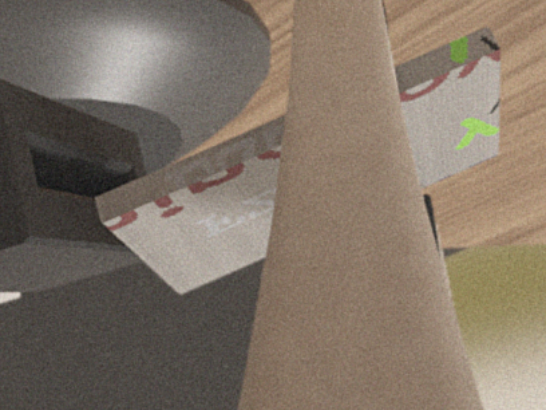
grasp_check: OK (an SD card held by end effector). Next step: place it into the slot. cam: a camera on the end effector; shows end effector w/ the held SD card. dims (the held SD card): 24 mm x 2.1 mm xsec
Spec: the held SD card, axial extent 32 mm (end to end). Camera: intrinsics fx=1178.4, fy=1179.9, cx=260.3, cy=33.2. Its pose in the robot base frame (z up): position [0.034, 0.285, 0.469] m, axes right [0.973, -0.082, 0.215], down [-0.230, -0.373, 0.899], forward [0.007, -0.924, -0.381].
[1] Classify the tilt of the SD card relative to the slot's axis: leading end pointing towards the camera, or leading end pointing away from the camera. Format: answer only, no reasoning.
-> Towards
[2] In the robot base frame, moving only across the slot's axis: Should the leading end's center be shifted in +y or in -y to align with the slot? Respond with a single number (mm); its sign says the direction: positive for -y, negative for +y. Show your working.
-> Move down in the image ≈ -7.1 mm, along [0.06, -0.28, 0.96]
Move away from the camera ≈ 1.0 mm, along [0.15, -0.95, -0.28]
y: -7.1 × -0.28 + 1.0 × -0.95 = 1.0 mm
Final answer: -1.0
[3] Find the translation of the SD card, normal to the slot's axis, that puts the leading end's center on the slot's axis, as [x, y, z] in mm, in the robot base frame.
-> [-0.3, 1.0, -7.1]
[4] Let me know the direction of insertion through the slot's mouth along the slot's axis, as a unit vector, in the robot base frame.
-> [-0.99, -0.16, 0.01]
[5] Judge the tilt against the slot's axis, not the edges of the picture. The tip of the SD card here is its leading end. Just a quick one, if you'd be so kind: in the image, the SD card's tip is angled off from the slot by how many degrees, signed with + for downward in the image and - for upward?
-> +7°
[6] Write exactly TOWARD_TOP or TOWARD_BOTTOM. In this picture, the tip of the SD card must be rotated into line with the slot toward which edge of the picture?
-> TOWARD_TOP
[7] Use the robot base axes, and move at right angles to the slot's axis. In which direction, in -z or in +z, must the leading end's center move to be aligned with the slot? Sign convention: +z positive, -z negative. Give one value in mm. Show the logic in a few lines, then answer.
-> Move down in the image ≈ -7.1 mm, along [0.06, -0.28, 0.96]
Move away from the camera ≈ 1.0 mm, along [0.15, -0.95, -0.28]
z: -7.1 × 0.96 + 1.0 × -0.28 = -7.1 mm
Final answer: -7.1
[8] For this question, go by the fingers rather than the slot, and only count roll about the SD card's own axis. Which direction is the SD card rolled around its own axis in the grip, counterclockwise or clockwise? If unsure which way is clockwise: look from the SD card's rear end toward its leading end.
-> Counterclockwise
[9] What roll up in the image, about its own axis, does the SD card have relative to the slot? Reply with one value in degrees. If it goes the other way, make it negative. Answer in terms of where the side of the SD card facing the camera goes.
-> 12
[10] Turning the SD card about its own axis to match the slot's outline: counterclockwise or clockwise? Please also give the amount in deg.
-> 12 degrees counterclockwise
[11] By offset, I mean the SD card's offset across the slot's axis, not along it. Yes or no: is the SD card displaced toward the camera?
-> Yes
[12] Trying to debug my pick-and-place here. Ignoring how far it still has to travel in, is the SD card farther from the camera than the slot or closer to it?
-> Closer
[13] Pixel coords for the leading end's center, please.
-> [140, 251]
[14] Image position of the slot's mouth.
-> [92, 176]
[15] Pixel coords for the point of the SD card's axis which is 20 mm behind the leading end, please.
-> [362, 154]
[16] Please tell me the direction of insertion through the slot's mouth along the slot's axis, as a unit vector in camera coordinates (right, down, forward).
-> [-0.95, 0.30, 0.14]
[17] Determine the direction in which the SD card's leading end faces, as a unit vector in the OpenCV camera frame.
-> [-0.92, 0.40, -0.01]
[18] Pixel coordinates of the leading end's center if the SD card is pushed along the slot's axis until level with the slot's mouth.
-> [112, 260]
